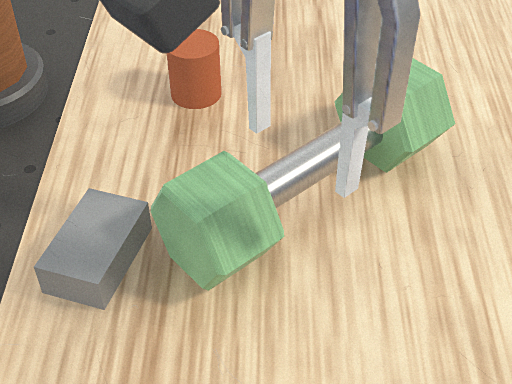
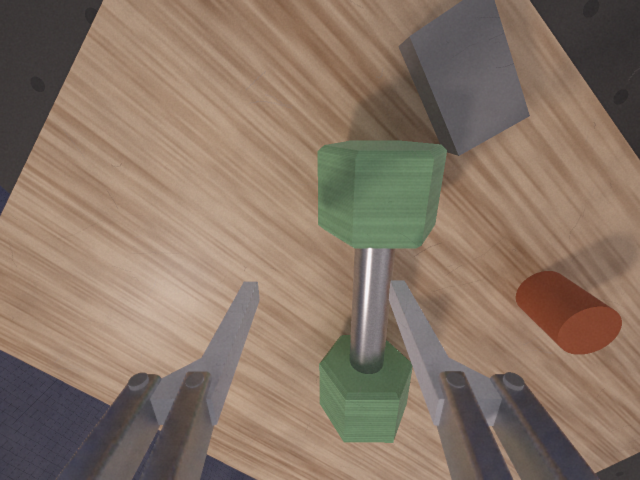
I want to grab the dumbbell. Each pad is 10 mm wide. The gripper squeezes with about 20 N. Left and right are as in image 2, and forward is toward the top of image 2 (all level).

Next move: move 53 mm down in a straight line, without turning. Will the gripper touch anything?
Yes
